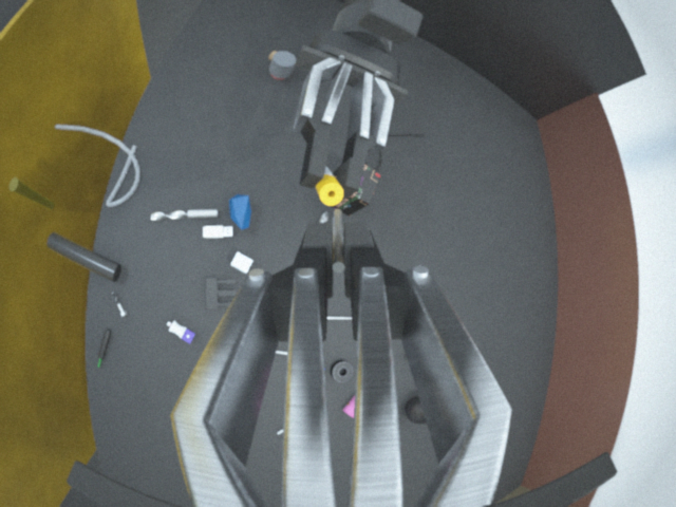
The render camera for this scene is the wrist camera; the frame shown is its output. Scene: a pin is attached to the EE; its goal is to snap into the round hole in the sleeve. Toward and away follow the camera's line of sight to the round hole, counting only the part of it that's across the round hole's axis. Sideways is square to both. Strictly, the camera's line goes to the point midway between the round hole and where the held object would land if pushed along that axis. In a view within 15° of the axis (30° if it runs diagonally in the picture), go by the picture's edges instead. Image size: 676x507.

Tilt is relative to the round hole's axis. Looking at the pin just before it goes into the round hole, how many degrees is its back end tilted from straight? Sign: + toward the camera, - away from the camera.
+8°
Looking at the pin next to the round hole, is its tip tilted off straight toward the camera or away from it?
Its tip is tilted off away from the camera.
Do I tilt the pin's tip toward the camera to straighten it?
Yes.
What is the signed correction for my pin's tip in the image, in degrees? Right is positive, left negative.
-8°
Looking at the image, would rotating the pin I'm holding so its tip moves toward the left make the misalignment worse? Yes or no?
No
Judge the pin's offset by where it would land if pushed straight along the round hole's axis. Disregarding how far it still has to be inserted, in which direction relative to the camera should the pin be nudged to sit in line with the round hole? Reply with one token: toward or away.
toward
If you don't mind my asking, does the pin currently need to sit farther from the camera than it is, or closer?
closer
